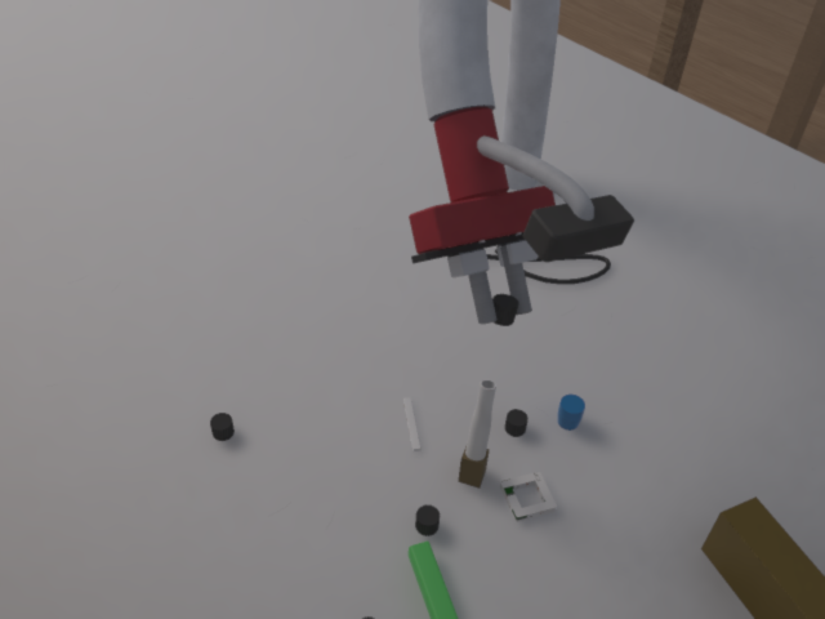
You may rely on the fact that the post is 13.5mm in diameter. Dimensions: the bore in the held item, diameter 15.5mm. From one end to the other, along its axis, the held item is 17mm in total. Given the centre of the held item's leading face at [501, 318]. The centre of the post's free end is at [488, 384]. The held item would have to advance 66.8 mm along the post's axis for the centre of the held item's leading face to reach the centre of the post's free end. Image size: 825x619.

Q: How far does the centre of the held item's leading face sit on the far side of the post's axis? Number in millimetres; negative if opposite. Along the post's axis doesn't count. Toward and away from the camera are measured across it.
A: -0.5

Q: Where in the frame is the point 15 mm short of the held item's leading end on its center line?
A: [505, 302]

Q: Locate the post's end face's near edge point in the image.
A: [487, 389]

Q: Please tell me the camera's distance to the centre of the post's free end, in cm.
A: 69.6 cm

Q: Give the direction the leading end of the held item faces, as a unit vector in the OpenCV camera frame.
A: [-0.16, 0.84, 0.53]

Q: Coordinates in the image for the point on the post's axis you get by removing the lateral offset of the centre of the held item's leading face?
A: [500, 318]

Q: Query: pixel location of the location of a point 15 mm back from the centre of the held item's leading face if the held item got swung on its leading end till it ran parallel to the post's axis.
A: [504, 303]

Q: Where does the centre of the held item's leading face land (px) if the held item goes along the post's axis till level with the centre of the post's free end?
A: [488, 385]
